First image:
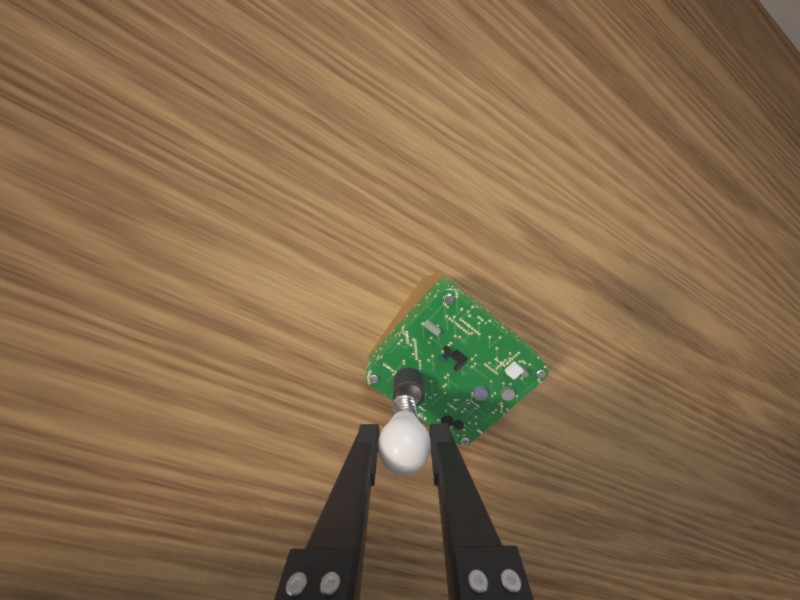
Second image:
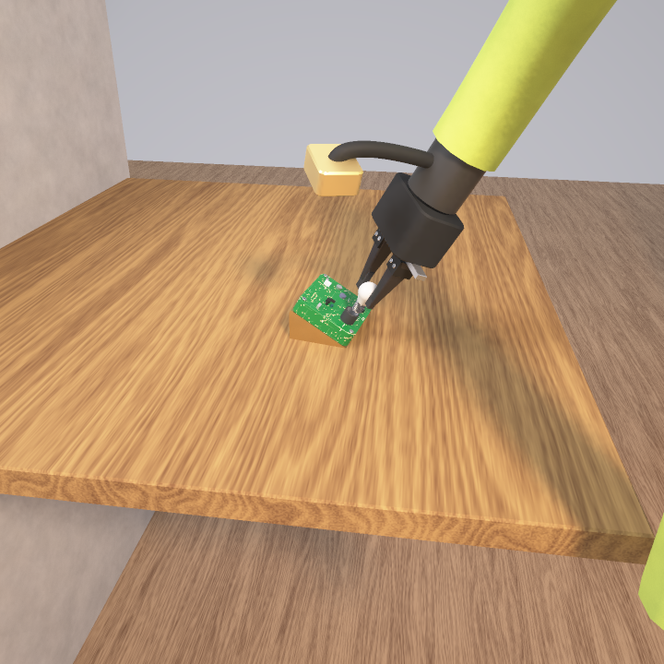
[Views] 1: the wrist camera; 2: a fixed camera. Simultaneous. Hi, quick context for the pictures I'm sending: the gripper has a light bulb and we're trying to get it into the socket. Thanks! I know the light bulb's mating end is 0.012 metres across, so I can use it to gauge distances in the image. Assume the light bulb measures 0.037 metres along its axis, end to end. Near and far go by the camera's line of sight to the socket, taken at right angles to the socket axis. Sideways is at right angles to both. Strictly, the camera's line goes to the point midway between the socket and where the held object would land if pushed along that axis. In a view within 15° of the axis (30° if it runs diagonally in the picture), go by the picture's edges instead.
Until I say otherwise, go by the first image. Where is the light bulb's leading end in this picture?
(404, 404)
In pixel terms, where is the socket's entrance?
(408, 395)
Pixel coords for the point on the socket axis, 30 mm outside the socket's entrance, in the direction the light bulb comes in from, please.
(409, 441)
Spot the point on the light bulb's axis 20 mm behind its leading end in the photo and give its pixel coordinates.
(404, 434)
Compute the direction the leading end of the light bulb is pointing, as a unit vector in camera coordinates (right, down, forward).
[-0.02, -0.34, 0.94]
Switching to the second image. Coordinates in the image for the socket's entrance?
(352, 311)
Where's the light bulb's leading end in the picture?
(356, 310)
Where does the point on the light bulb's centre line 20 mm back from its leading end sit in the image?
(365, 296)
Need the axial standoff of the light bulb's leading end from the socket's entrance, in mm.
4.4
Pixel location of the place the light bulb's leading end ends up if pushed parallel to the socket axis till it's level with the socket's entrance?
(354, 313)
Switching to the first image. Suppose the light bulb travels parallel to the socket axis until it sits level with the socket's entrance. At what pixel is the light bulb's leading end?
(404, 398)
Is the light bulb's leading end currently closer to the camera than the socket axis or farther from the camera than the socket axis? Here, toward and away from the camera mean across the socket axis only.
Farther
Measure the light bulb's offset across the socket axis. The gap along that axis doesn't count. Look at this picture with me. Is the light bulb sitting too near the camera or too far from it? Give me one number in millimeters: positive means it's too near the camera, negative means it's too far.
-1.7 mm
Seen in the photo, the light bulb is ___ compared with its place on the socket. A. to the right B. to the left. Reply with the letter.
B
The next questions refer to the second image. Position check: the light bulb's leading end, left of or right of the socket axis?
Right
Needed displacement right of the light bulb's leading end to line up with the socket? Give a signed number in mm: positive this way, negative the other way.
-2.8
